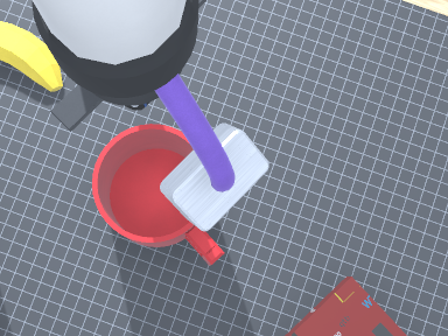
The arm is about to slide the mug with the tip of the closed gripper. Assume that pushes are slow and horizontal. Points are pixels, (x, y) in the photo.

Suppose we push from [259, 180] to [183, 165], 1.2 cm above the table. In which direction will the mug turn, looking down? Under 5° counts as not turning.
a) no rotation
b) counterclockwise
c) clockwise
b
